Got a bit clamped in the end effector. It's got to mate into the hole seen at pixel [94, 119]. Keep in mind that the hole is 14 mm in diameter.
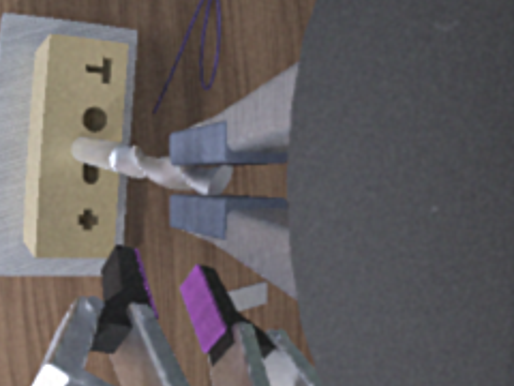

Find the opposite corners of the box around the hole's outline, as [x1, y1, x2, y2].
[82, 106, 107, 132]
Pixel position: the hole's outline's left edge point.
(82, 119)
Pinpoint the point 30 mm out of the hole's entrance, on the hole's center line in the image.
(111, 116)
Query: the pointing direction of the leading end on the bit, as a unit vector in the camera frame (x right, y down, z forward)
[-0.43, -0.16, 0.89]
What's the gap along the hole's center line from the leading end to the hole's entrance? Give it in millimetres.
Hard to tell from this far: roughly 0 to 19 mm. A closer look would help.
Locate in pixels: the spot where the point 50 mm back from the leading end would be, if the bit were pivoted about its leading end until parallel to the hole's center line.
(111, 149)
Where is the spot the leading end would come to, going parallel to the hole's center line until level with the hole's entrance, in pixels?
(81, 148)
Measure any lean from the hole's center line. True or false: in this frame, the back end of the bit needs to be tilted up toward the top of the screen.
True
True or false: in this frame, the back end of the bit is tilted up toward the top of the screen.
False
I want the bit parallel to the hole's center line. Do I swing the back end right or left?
Left
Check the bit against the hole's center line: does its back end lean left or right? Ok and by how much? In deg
Right, 5 degrees
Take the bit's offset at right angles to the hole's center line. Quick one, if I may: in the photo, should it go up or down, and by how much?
Up, 16 mm
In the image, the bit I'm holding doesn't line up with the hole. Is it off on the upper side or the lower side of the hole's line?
lower
